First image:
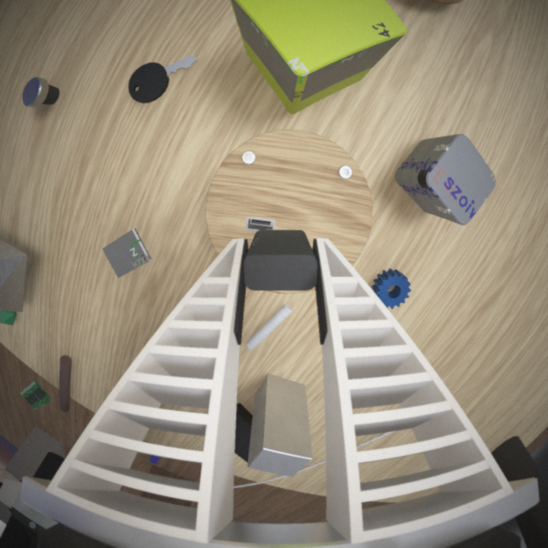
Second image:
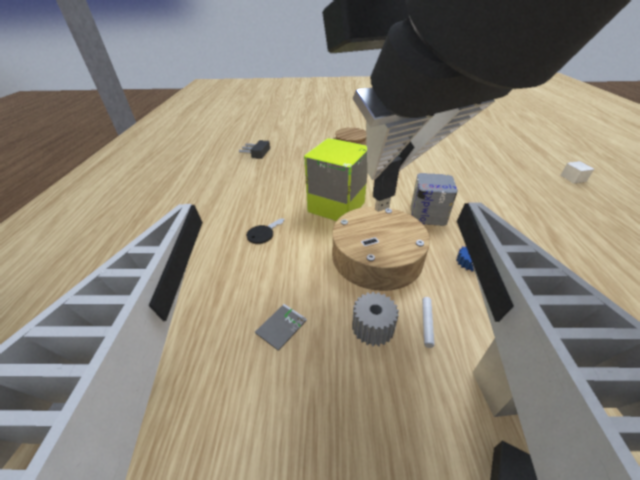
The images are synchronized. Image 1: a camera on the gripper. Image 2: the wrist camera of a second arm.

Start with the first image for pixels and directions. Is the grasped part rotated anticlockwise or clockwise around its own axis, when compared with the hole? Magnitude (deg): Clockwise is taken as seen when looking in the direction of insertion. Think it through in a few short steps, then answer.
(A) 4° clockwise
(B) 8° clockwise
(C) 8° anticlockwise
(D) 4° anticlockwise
Across its tip, its midline runs from (264, 235) to (295, 234)
Matched to the hole, that would run from (264, 232) to (295, 237)
So it's rolled about 8° anticlockwise
Final answer: C
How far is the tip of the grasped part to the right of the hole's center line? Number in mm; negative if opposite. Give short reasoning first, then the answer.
Tip at (280, 234), hole at (260, 225)
Gap along the axis ≈ 29.5 mm
Pushed straight in, it lands at (280, 221)
Its miss has a component of 19.7 px to the right
Scale that way ≈ 2.04 px/mm
Offset = 19.7 / 2.04 = 9.7 mm
Final answer: 9.7
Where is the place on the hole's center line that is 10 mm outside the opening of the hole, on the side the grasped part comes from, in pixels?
(259, 229)
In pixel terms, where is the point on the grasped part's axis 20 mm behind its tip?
(280, 248)
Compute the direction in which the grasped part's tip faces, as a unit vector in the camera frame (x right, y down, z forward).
[0.02, -0.35, 0.94]
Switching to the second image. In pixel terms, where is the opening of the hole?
(370, 241)
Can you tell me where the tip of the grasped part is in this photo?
(382, 208)
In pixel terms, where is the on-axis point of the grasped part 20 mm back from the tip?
(385, 187)
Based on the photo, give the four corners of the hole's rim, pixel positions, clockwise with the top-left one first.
(362, 241), (375, 238), (377, 241), (364, 245)
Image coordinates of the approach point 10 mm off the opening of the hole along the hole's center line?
(371, 232)
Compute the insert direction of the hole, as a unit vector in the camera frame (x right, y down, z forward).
[0.02, 0.76, 0.65]
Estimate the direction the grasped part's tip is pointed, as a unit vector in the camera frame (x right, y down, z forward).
[0.02, 0.76, 0.65]
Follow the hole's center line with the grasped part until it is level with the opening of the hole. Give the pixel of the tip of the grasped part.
(378, 237)
